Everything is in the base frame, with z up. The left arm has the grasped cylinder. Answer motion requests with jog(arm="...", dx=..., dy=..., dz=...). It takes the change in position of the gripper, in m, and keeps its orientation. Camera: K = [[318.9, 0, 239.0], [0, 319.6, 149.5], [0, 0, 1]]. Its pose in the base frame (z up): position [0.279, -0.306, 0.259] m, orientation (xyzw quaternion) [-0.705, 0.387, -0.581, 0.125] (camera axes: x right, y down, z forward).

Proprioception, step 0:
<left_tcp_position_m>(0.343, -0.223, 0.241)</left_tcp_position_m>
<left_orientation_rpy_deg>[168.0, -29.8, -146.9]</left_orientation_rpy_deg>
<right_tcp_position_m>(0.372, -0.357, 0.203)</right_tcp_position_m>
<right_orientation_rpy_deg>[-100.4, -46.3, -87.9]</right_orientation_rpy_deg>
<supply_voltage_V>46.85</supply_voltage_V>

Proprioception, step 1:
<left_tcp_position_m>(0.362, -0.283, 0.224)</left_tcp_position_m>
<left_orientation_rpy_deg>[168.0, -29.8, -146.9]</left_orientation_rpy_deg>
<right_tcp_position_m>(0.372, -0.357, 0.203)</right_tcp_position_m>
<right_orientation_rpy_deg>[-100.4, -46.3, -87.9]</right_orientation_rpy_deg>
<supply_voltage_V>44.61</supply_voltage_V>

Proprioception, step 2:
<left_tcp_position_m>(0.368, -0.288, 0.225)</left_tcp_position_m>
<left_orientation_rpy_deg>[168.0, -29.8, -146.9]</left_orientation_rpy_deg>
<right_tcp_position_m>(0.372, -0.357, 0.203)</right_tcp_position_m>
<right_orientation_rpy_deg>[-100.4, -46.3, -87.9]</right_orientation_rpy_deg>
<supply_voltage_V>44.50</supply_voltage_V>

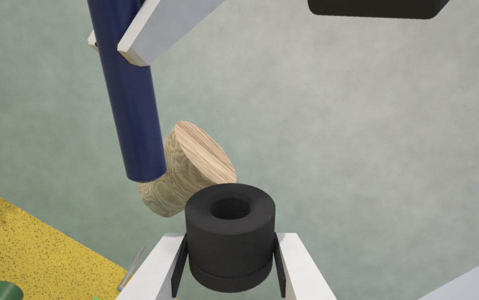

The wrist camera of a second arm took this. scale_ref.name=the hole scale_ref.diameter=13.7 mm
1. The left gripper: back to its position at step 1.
jog(arm="left", dx=-0.006, dy=0.005, dz=-0.001)
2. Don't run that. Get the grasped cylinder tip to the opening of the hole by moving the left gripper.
jog(arm="left", dx=-0.002, dy=-0.026, dz=0.013)
